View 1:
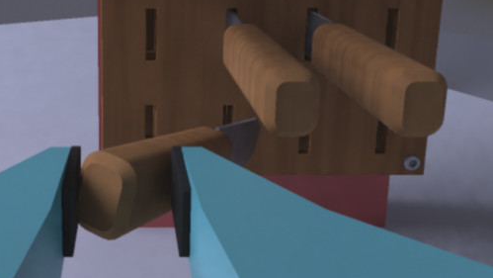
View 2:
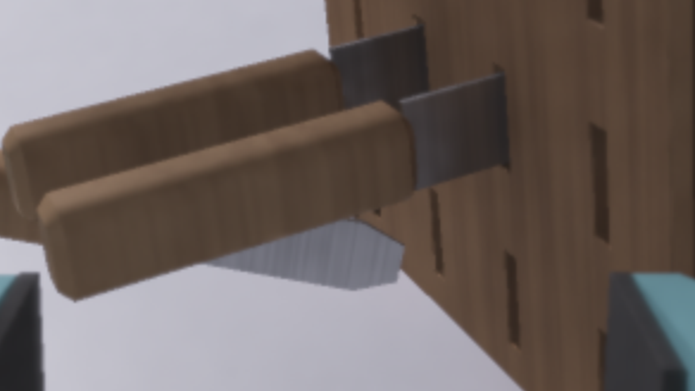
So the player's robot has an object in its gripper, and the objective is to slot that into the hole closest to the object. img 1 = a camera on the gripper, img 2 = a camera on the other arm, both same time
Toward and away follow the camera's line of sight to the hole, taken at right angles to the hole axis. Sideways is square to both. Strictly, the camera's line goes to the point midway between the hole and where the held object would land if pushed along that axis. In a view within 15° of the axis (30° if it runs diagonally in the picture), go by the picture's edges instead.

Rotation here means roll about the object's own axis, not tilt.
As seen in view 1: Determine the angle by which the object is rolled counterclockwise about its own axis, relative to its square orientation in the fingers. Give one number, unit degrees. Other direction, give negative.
-15.8
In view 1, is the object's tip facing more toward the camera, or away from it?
away
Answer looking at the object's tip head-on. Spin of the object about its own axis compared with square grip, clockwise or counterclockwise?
counterclockwise
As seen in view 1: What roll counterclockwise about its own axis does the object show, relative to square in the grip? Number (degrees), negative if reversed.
-15.8
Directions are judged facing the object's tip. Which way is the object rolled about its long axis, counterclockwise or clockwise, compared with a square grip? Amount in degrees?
counterclockwise, 15.8 deg
